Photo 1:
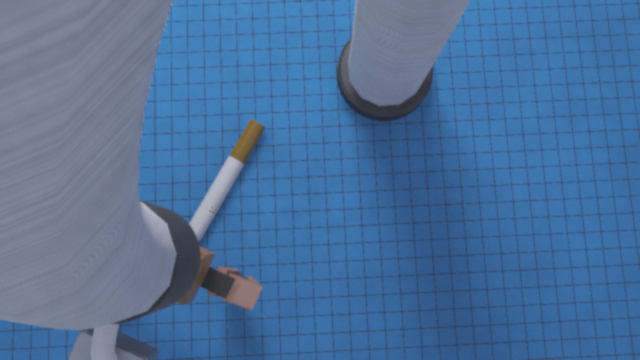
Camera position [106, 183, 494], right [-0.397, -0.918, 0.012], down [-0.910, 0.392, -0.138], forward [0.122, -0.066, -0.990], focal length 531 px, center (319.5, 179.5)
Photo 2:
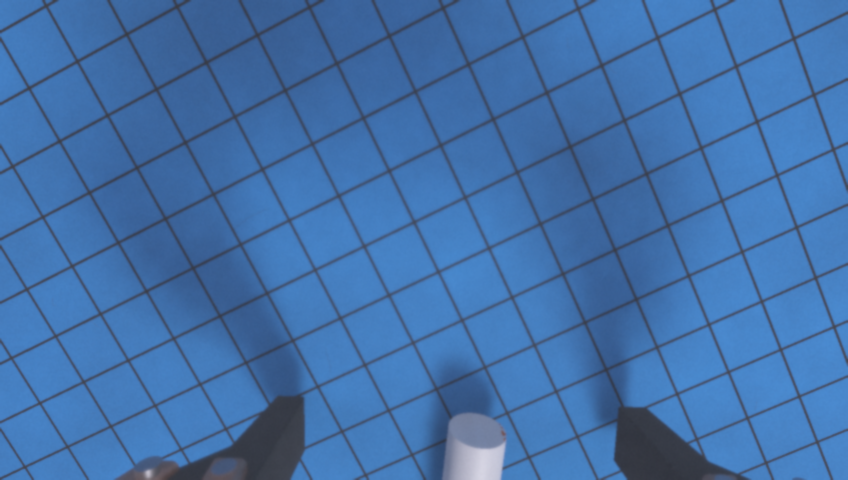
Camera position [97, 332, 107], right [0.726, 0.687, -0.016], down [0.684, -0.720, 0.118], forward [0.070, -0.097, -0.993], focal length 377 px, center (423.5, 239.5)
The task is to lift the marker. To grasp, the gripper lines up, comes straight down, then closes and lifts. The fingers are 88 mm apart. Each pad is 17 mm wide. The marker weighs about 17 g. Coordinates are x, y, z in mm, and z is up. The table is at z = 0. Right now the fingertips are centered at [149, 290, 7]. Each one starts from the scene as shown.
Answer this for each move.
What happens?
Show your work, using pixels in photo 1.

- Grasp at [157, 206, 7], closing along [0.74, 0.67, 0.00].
Open fingertips: [225, 192] and [311, 232]
Their height above the table: 7 mm
Way in: a finger hits the marker at [212, 197].
Answer: A finger hits the marker on the way in.

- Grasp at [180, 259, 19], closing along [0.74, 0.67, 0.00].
Open fingertips: [158, 191] and [247, 231]
Their height above the table: 19 mm
Way in: clear.
Between the pads: nothing. They close 2 mm short of it.
Answer: The fingers miss it, and close on air.
